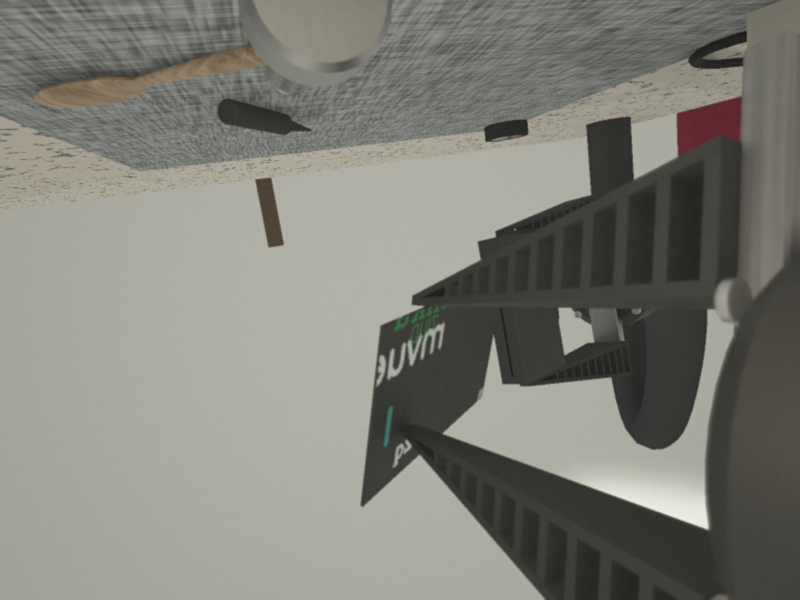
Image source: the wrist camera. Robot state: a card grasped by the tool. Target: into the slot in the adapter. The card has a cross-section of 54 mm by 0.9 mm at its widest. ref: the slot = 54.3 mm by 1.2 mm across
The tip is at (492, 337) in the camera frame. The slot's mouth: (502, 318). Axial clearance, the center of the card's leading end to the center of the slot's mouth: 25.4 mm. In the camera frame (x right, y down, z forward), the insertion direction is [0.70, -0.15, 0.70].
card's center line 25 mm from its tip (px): (466, 355)
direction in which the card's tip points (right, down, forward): [0.53, -0.19, 0.83]
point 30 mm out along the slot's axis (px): (462, 331)
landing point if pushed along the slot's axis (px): (524, 326)
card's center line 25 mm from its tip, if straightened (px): (453, 351)

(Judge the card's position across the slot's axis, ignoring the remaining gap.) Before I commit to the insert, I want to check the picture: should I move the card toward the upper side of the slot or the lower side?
Move it toward the upper side in the picture.

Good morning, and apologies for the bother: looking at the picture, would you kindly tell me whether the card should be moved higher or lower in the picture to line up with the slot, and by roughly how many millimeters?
Higher, by 6.3 mm

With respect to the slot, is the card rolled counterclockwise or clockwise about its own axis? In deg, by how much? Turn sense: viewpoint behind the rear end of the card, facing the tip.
23 degrees clockwise

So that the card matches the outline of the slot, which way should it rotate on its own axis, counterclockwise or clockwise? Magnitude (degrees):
23 degrees counterclockwise

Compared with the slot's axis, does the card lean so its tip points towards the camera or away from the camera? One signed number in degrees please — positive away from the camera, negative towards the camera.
+11

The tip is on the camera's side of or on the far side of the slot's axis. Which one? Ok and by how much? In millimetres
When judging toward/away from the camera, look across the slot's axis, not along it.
10.1 mm to the camera's side

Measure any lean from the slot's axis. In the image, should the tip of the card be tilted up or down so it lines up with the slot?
down

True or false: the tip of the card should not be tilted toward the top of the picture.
True

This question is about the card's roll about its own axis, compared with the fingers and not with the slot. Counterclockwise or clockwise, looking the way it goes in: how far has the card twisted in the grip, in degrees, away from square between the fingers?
clockwise, 13 degrees

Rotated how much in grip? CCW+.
-13°
